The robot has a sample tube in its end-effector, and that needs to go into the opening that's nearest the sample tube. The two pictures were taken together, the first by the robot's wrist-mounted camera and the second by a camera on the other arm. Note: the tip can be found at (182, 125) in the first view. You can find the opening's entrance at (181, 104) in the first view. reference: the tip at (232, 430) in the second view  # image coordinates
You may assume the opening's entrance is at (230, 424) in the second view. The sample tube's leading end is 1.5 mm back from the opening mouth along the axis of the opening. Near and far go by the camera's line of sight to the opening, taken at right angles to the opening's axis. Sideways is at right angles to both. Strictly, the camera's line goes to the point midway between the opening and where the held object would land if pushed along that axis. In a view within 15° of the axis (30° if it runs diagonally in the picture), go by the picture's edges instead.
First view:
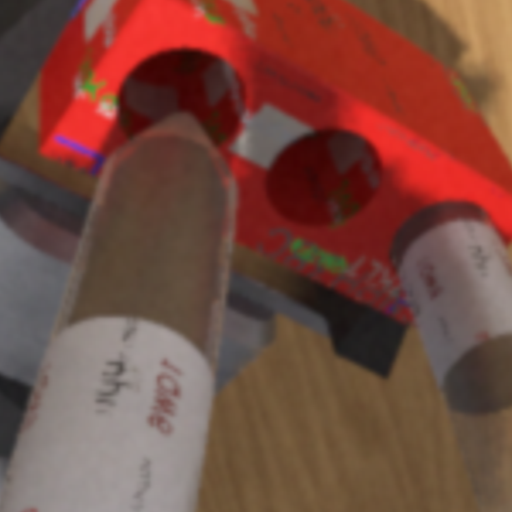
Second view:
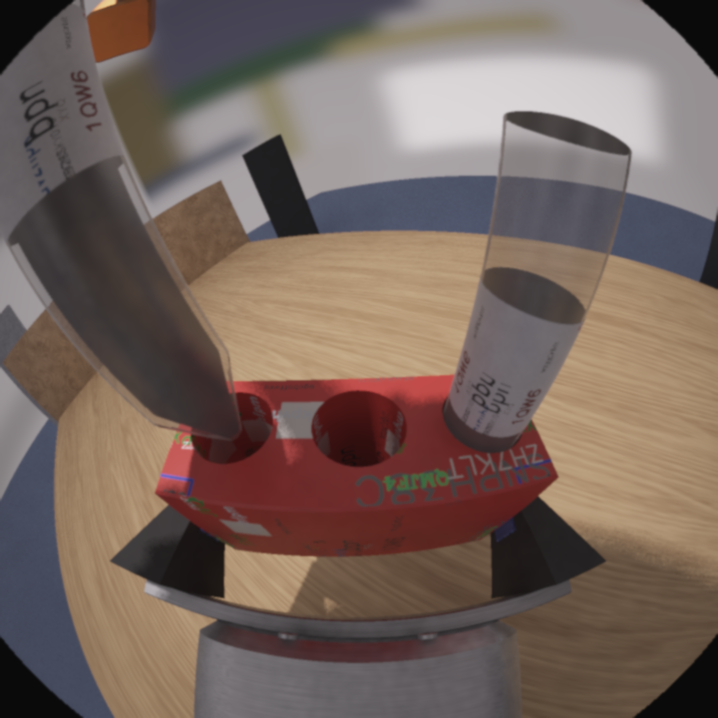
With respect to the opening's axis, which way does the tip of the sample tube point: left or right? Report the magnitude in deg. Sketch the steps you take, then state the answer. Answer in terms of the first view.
Tip at (182, 125)
50 mm back along its center line: (141, 317)
If it were straight, that would be at (219, 323)
The difference has a component of 75.3 px left
At about 7.06 px/mm, that's 75.3 / 7.06 = 10.7 mm
Its tail end leans asin(10.7 / 50) = 12° that way, so its tip points right
=> 12 degrees right
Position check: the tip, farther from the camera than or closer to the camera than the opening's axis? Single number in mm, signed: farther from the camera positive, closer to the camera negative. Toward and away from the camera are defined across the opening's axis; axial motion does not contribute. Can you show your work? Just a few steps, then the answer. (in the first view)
The first view: tip at (182, 125), opening at (181, 104)
The second view: tip at (232, 430), opening at (230, 424)
Let g be the gap along the axis, d the offset away from the first view's camera, and s the offset to the right in the first view
s ≈ -0.6 mm
In the first view it looks 3.8 mm out along the axis: 0.55 g + 0.84 d = 3.8
In the second view it looks -1.6 mm out along the axis: 0.68 g - 0.73 d + 0.08 s = -1.6
Solving: g = 1.5 mm, d = 3.5 mm
=> +3.5
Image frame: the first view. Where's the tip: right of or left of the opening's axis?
left
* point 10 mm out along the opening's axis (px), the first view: (187, 135)
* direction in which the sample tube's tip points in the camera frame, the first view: [0.23, -0.65, 0.73]
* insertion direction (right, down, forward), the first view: [0.01, -0.66, 0.75]
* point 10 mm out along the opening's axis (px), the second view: (217, 399)
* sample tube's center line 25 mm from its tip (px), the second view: (171, 365)
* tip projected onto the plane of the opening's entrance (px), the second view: (234, 434)
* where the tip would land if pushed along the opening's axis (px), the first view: (181, 121)
